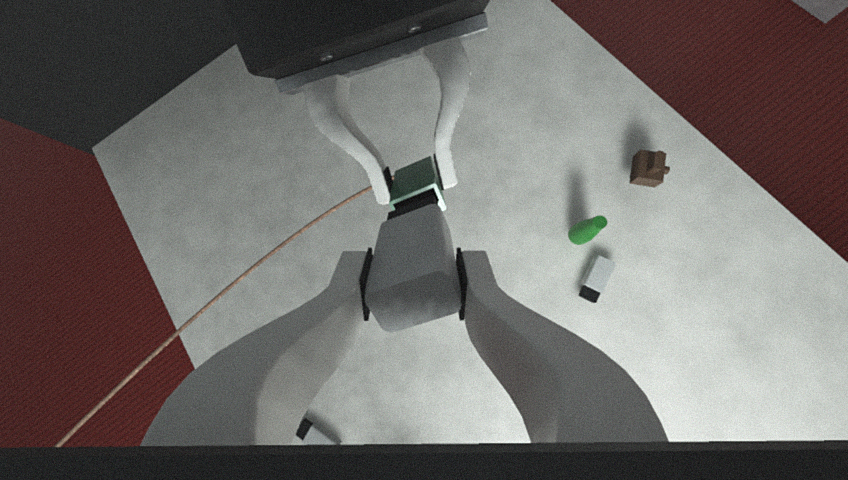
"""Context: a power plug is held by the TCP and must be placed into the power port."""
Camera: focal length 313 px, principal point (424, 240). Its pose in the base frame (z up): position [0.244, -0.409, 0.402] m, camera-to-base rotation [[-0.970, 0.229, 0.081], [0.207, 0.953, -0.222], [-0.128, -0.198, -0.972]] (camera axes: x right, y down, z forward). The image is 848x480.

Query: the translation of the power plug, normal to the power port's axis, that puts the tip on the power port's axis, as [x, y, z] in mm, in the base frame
[0.0, 2.4, -2.1]

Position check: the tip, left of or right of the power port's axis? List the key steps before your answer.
Tip at (415, 214), power port at (417, 205)
Gap along the axis ≈ 15.5 mm
Pushed straight in, it lands at (415, 199)
Its miss has a component of 1.8 px left
Scale that way ≈ 2.27 px/mm
Offset = 1.8 / 2.27 = 0.8 mm
=> Left

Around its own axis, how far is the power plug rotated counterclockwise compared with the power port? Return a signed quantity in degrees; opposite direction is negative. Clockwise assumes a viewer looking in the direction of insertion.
-1

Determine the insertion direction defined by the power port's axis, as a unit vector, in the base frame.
[-0.02, -0.67, -0.75]

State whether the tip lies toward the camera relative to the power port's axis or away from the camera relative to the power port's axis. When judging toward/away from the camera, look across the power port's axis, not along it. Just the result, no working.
Toward

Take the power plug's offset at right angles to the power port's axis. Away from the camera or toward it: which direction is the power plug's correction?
Away from the camera.
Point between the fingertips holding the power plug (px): (414, 266)
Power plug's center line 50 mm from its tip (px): (413, 297)
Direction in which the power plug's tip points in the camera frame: [-0.01, -0.50, 0.87]
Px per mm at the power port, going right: 2.3
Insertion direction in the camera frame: [-0.02, -0.49, 0.87]
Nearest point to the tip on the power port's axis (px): (417, 221)
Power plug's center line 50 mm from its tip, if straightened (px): (416, 296)
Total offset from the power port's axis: 3.2 mm
